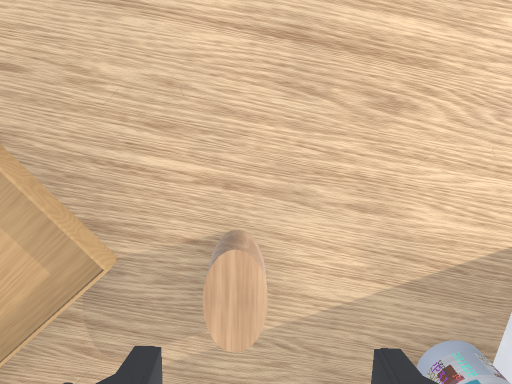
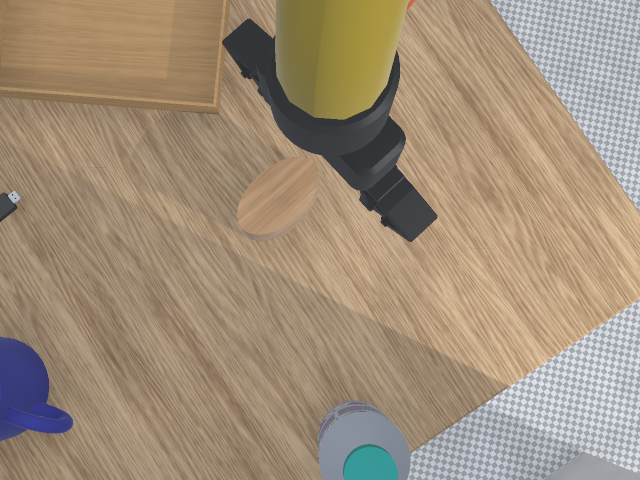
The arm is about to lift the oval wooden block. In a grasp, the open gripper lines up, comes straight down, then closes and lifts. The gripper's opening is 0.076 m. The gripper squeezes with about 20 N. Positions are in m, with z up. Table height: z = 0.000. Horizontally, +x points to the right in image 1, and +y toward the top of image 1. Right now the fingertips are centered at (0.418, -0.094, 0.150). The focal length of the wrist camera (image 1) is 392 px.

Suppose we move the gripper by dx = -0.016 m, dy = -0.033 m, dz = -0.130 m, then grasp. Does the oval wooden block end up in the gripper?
Yes

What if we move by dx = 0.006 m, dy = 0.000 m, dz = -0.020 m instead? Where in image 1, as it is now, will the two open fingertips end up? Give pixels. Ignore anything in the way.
(187, 336) and (372, 338)

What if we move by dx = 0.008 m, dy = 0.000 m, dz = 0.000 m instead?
(184, 368) and (393, 369)

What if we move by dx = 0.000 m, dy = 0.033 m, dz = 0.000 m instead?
(157, 283) and (377, 285)

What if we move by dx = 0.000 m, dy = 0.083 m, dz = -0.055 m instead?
(179, 127) and (346, 130)
